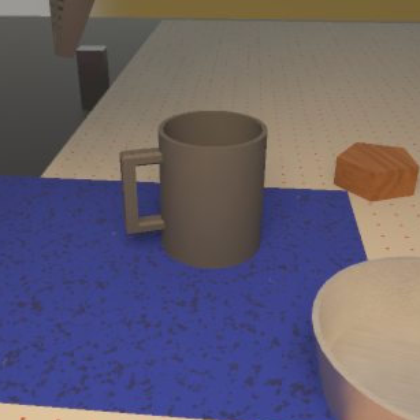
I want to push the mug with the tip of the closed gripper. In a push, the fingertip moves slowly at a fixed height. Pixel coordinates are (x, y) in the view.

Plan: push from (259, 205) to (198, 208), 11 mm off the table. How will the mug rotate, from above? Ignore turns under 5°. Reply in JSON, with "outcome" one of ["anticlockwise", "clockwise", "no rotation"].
{"outcome": "anticlockwise"}
